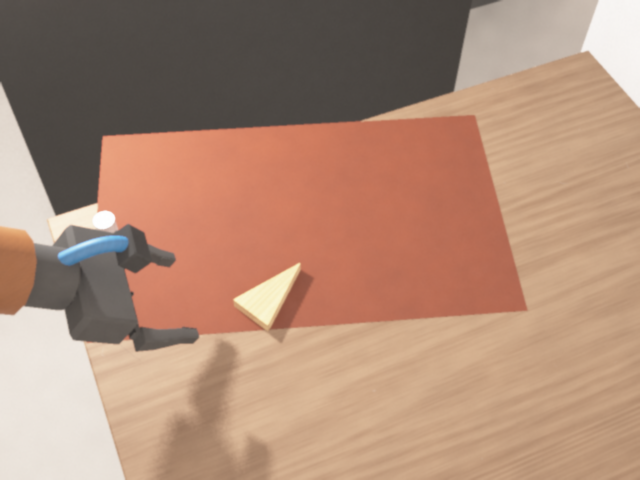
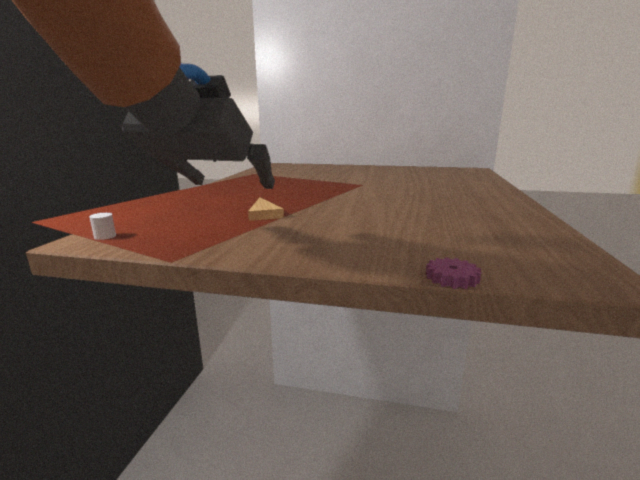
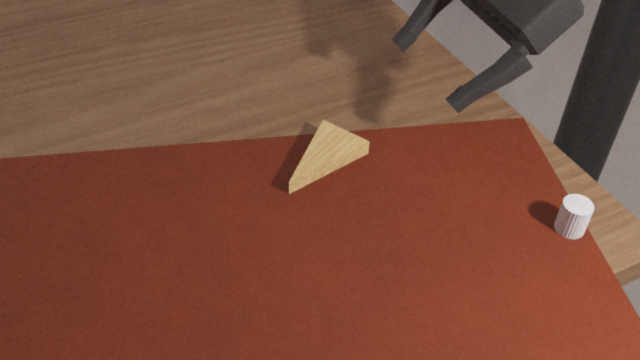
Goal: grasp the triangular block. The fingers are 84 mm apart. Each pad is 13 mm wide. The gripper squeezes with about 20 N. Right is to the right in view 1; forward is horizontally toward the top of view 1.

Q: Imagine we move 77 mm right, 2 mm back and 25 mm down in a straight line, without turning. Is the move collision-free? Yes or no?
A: Yes
